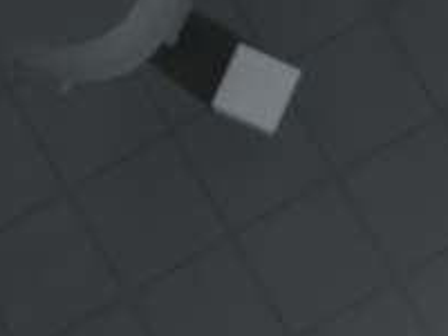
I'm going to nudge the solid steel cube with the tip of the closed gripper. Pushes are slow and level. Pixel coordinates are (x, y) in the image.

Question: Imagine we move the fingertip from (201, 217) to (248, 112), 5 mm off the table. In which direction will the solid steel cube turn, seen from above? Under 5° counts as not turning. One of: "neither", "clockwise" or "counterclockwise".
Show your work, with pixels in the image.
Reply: In the image, it goes mostly up.
The center of mass is at (256, 91).
The push's line passes through the center of mass.
Pushing up, through the center of mass, slides it with almost no turn.
Answer: neither
